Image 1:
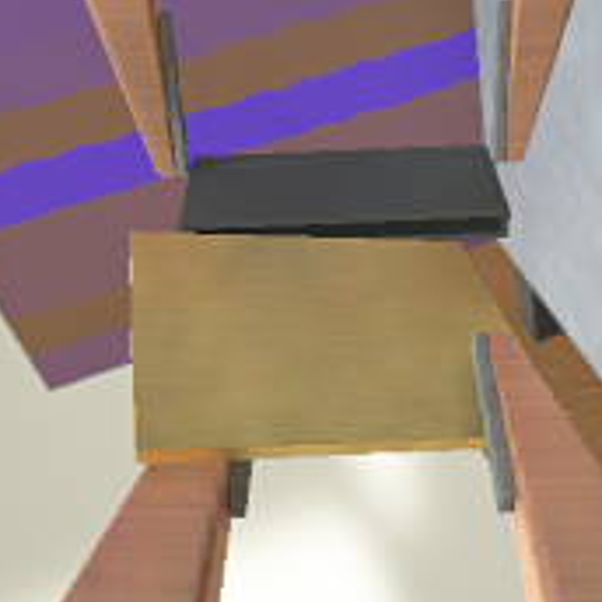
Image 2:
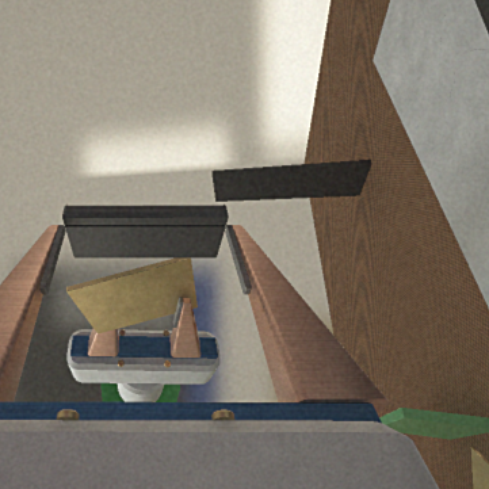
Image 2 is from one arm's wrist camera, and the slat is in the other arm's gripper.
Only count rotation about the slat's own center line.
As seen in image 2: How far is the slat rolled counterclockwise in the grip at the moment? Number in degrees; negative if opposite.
11
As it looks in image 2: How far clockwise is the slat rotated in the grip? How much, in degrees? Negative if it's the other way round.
-11
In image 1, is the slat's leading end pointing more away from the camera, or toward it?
Away
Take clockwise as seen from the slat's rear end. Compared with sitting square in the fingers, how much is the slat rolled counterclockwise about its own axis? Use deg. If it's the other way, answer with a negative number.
-11
